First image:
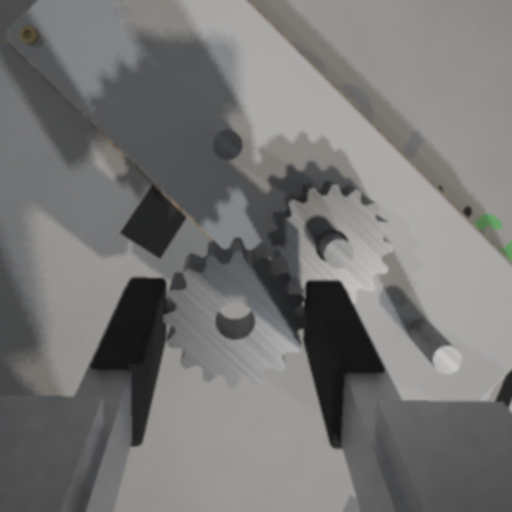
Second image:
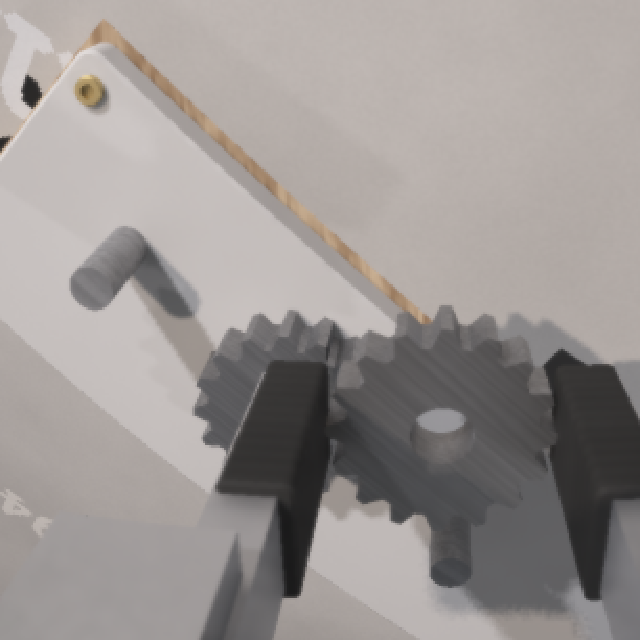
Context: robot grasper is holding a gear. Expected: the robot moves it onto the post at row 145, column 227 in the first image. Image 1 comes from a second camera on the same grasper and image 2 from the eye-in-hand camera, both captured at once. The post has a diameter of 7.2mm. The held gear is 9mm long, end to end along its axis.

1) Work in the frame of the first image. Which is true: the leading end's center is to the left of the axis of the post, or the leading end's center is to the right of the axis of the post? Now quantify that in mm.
right, 1.6 mm
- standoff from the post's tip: 3.0 mm
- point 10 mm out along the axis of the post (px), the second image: [450, 614]
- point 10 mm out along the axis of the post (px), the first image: [228, 147]
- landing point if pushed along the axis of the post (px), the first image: [234, 297]
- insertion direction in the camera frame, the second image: [0.01, -0.27, 0.96]
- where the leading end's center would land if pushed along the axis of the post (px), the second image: [441, 395]
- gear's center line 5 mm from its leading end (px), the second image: [441, 422]
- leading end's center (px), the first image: [234, 301]
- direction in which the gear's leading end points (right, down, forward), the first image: [0.00, -0.15, 0.99]
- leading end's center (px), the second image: [441, 406]

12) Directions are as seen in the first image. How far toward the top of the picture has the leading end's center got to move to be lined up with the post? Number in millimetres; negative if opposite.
37.2

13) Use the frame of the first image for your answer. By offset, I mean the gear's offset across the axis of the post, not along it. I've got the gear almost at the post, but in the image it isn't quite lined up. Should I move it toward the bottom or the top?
top
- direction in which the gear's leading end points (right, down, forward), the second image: [0.00, -0.15, 0.99]
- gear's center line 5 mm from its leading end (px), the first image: [235, 311]
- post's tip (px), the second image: [450, 573]

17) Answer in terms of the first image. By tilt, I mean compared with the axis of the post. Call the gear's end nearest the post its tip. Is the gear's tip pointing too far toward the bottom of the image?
No

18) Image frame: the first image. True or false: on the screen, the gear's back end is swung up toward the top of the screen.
False

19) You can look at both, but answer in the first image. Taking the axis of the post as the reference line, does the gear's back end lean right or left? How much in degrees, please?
left, 1 degree
